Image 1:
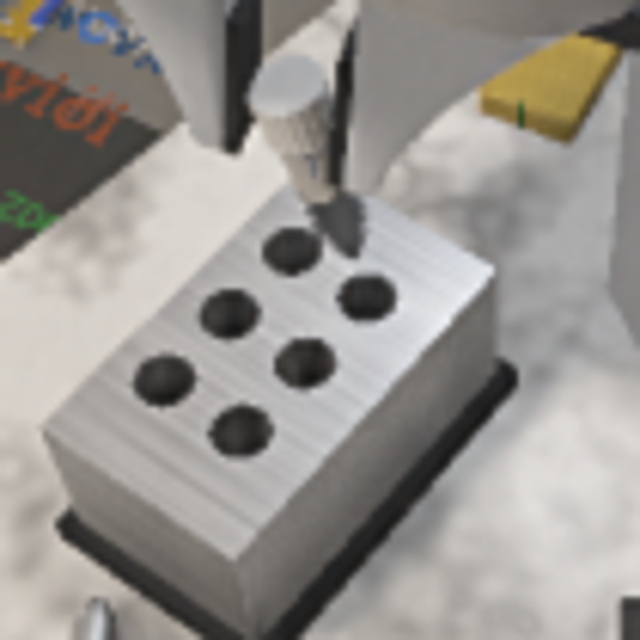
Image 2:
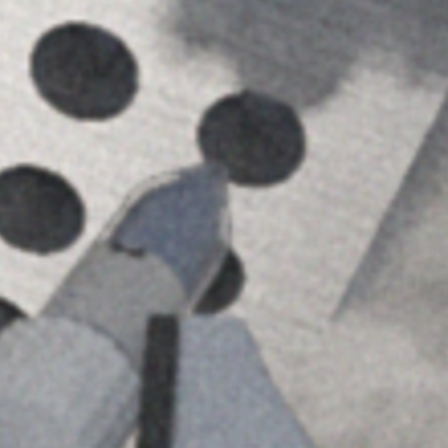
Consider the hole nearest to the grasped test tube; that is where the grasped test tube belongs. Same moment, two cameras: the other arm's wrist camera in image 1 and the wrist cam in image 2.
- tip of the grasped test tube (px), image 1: (355, 257)
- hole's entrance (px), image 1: (367, 297)
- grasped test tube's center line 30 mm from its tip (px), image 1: (303, 128)
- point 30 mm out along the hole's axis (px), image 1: (354, 179)
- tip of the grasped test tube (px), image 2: (214, 171)
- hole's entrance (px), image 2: (251, 140)
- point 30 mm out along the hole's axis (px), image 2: (194, 336)
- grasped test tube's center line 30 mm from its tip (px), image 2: (70, 379)
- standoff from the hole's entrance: 8.3 mm
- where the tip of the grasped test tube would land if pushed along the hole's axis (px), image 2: (229, 124)
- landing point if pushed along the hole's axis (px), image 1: (358, 287)

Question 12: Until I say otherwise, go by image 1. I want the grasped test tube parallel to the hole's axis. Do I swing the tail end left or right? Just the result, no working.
right

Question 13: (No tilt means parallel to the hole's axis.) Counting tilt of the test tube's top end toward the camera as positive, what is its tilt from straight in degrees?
-3°

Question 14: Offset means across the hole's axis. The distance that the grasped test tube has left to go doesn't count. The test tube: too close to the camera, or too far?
Too far

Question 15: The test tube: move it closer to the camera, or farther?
Closer

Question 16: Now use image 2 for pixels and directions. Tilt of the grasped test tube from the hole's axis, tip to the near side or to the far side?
near side
